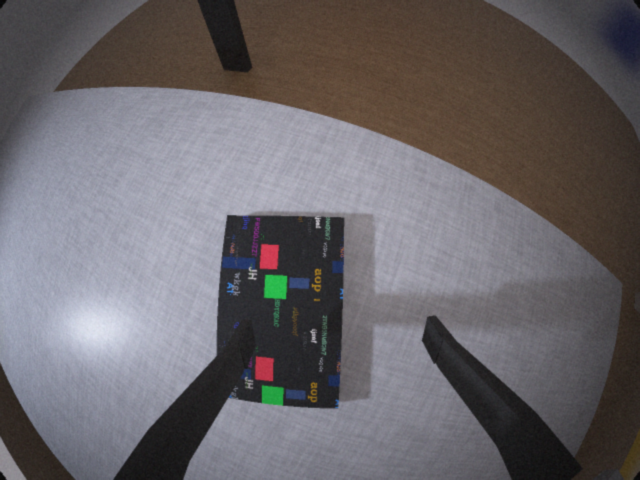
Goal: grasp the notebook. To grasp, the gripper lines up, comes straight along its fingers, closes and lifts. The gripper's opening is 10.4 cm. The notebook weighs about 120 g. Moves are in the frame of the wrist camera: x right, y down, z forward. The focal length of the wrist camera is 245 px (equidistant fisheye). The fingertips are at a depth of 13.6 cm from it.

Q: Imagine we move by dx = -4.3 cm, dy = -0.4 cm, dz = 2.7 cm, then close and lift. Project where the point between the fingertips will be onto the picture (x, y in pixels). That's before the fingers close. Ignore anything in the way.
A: [275, 313]

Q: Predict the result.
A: It's held firmly, and lifts cleanly.

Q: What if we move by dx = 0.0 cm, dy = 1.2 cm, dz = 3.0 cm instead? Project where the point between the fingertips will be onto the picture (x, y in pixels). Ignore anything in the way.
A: [337, 334]
